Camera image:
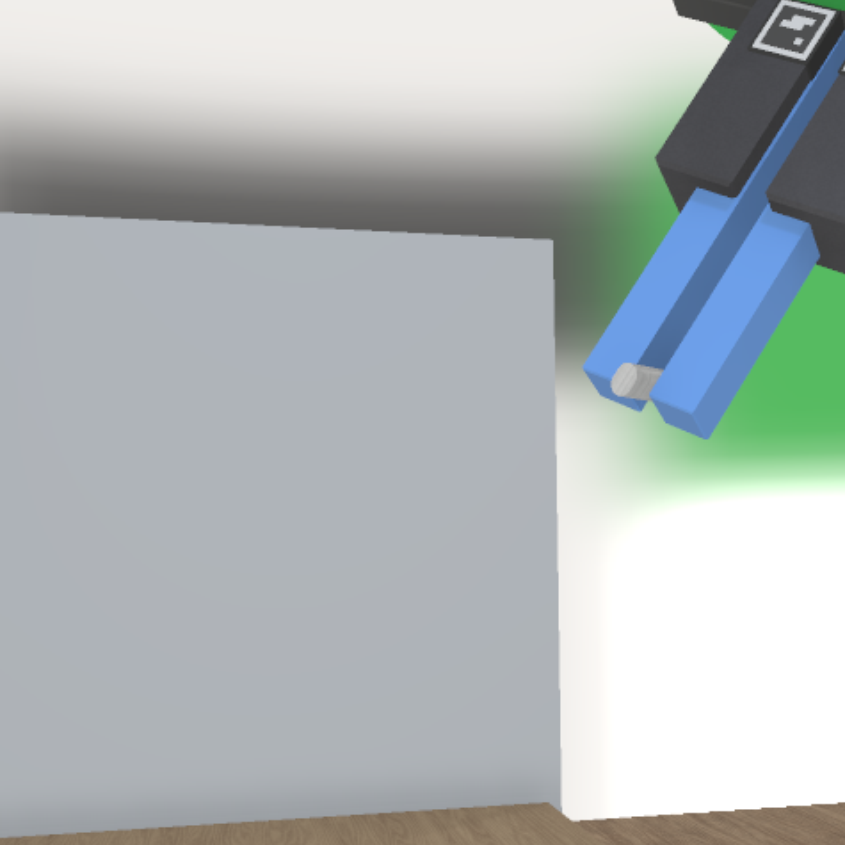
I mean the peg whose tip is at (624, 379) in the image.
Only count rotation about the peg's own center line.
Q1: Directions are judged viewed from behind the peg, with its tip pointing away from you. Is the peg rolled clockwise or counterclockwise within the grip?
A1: Counterclockwise
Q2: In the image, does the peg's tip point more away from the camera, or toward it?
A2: Toward
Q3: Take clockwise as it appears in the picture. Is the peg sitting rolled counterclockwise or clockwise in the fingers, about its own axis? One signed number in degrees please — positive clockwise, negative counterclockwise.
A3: 18
